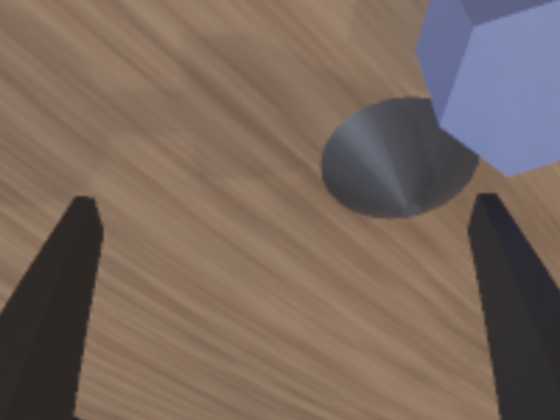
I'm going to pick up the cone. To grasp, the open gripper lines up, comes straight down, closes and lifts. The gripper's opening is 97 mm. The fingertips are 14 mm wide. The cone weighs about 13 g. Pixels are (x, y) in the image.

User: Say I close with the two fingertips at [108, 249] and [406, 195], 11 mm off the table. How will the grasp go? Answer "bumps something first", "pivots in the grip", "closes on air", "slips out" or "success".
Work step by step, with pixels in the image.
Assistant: Way in: a finger hits the cone at [420, 208].
Answer: bumps something first
